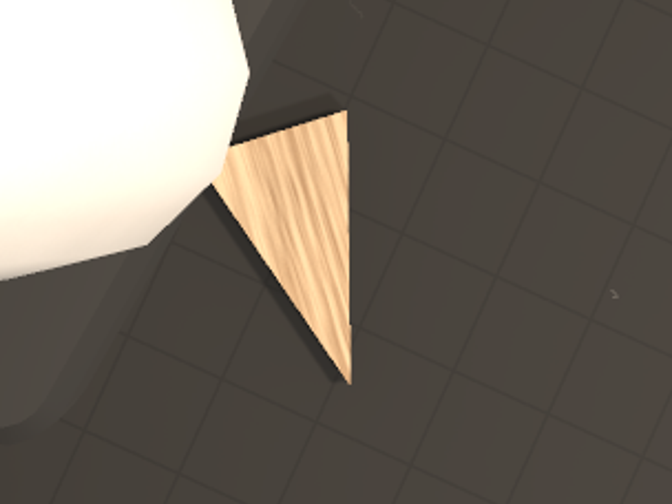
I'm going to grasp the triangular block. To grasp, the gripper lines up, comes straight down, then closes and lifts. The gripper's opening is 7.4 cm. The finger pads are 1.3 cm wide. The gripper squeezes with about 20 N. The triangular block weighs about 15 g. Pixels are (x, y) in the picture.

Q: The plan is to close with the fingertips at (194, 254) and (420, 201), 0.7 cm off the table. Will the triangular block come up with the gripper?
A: Yes.
